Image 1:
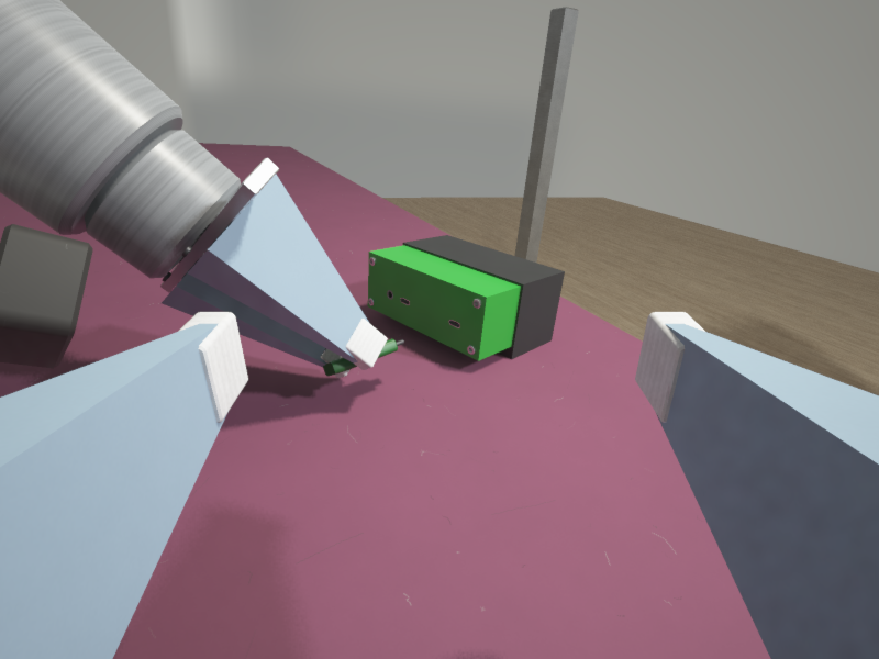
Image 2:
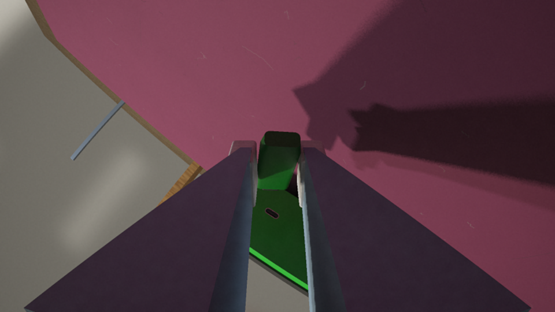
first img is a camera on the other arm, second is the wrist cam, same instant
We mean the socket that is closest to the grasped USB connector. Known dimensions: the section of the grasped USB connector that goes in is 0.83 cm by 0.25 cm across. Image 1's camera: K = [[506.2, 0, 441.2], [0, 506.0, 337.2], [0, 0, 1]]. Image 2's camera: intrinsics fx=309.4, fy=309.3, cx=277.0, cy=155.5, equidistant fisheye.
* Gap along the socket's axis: 44.5 mm
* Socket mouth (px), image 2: (271, 213)
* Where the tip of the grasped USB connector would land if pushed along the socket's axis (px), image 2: (272, 213)
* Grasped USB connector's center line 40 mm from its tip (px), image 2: (280, 146)
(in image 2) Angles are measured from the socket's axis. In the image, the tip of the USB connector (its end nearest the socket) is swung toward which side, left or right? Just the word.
left
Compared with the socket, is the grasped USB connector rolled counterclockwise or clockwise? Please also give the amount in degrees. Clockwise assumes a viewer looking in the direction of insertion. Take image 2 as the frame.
Counterclockwise, 34 degrees
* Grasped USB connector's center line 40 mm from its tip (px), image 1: (338, 366)
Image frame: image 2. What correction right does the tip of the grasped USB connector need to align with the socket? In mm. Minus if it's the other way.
-0.1
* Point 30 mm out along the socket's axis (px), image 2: (270, 197)
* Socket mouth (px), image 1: (454, 323)
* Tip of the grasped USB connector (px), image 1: (400, 342)
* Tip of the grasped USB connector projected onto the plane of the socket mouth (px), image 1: (454, 323)
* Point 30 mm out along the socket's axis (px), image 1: (419, 336)
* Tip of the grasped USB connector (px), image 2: (270, 188)
